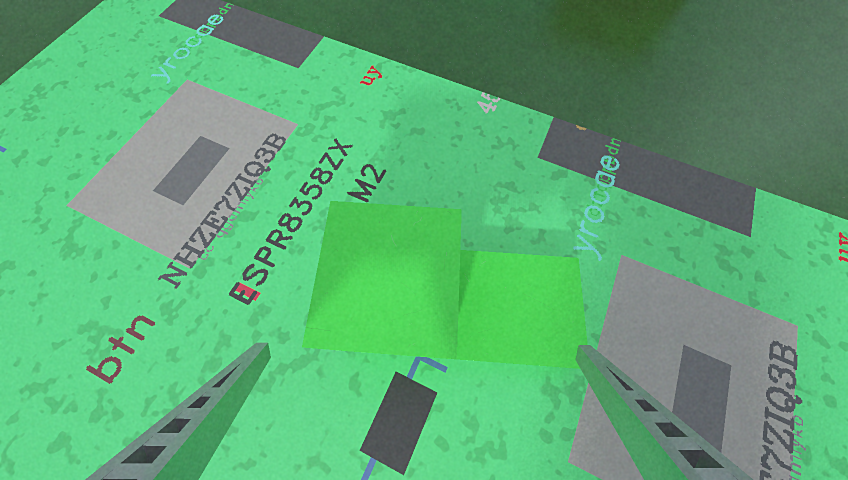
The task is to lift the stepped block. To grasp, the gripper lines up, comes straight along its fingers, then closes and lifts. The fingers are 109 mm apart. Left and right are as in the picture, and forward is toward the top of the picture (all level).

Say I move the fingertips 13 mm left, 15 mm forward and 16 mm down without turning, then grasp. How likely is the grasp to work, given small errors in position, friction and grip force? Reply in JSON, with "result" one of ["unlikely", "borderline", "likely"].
{"result": "likely"}

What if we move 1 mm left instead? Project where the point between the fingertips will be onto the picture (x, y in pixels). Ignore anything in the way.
(419, 351)

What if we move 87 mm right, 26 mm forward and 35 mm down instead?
(602, 295)

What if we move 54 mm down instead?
(423, 353)

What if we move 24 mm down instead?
(423, 352)

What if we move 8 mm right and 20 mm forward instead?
(443, 296)

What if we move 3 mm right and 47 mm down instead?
(430, 353)

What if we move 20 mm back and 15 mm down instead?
(423, 407)

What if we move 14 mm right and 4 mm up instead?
(464, 351)
